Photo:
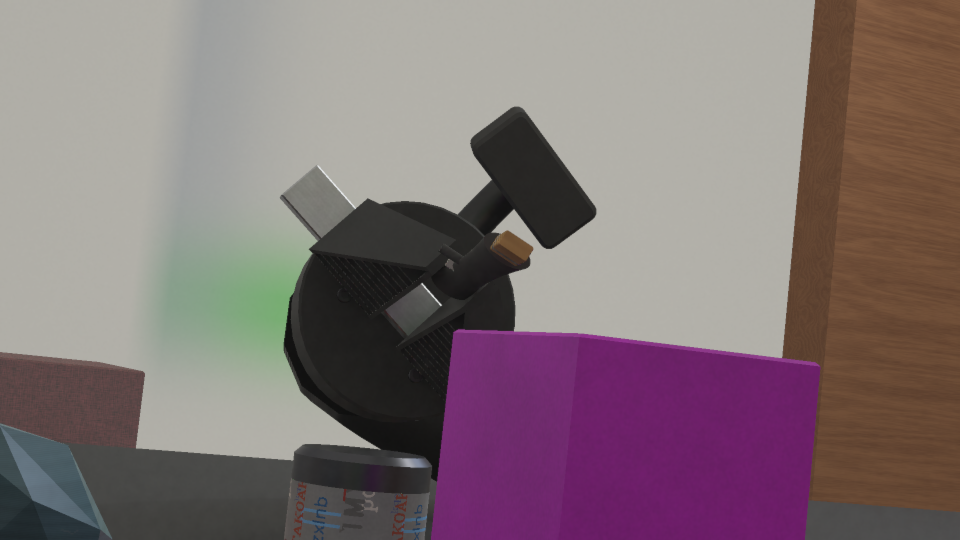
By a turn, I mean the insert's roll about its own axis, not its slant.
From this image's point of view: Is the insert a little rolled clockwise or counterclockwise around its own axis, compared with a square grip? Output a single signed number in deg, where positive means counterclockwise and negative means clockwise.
16

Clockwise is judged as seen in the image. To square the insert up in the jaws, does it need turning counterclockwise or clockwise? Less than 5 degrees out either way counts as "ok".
clockwise

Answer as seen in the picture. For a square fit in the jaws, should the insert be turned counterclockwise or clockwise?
clockwise

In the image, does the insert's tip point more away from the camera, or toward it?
toward
